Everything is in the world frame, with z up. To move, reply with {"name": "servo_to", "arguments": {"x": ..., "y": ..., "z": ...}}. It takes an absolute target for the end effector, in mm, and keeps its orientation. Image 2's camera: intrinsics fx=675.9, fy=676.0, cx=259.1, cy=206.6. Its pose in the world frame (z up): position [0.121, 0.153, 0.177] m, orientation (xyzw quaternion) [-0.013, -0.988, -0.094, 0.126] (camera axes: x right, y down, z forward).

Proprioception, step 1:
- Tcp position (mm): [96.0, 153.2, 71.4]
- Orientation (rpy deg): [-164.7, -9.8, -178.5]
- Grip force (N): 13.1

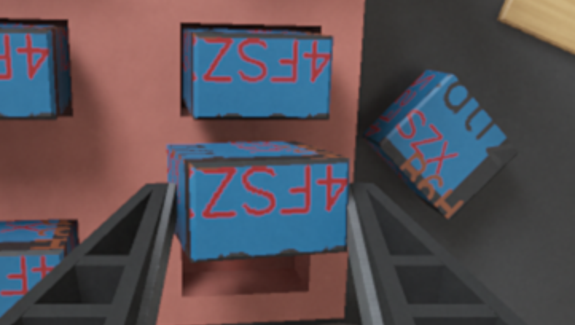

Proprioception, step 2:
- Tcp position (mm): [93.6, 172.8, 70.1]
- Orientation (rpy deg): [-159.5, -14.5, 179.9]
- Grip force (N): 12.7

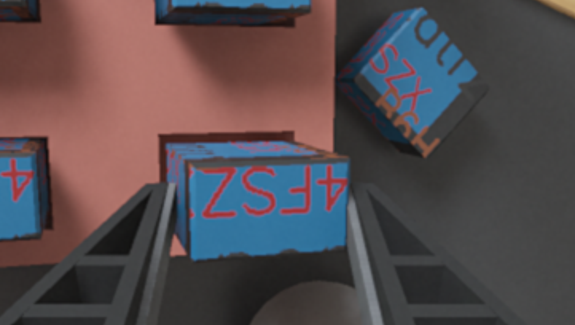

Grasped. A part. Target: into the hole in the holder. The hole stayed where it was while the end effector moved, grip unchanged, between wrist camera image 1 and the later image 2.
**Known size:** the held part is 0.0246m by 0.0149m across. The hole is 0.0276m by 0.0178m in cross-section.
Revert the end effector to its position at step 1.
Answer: {"name": "servo_to", "arguments": {"x": 96.0, "y": 153.2, "z": 71.4}}

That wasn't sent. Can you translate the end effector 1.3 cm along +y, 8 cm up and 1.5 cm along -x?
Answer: {"name": "servo_to", "arguments": {"x": 78.6, "y": 185.8, "z": 150.1}}
